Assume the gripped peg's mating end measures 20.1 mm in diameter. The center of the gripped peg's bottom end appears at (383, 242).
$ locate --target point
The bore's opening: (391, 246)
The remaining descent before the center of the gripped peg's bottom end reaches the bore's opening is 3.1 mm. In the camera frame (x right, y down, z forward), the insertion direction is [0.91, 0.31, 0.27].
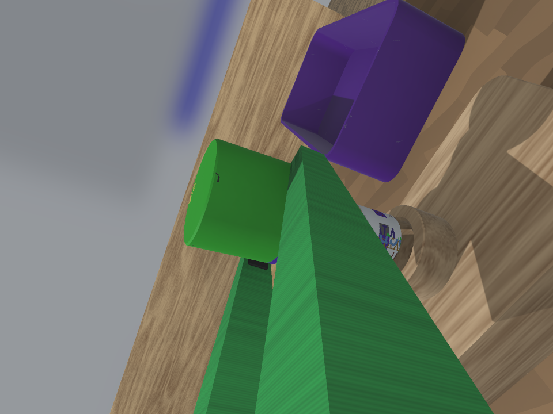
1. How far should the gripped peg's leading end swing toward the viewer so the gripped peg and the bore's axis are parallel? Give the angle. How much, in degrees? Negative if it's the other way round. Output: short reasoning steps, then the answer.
If it were straight, the gripped peg would be seen about 57° from end-on
It's seen about 51° from end-on
Its tail end leans 57 - 51 = 6° toward the viewer, so its leading end points away from the viewer
Answer: 6
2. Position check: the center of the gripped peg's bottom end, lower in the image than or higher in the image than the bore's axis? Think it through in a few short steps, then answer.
Leading end at (383, 242), bore at (391, 246)
Gap along the axis ≈ 3.1 mm
Pushed straight in, it lands at (390, 244)
Its miss has a component of 2.0 px toward the top of the picture
Scale that way ≈ 2.79 px/mm
Offset = 2.0 / 2.79 = 0.7 mm
Answer: Higher
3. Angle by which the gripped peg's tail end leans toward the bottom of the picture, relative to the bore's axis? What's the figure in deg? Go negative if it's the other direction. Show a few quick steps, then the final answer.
Leading end at (383, 242)
50 mm back along its center line: (254, 206)
If it were straight, that would be at (252, 198)
The difference has a component of 6.9 px toward the bottom of the picture
At about 3.2 px/mm, that's 6.9 / 3.2 = 2.2 mm
Its tail end leans asin(2.2 / 50) = 3° that way, so its leading end points toward the top of the picture
Answer: 3
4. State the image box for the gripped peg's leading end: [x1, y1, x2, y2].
[367, 218, 401, 266]
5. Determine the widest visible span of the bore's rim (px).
57 px
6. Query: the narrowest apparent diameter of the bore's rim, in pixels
34 px
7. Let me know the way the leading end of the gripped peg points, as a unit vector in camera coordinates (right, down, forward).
[0.90, 0.26, 0.36]
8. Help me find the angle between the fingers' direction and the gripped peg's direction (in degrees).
83°
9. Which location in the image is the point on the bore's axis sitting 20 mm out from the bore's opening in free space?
(343, 230)
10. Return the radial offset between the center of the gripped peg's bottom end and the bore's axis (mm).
1.1 mm
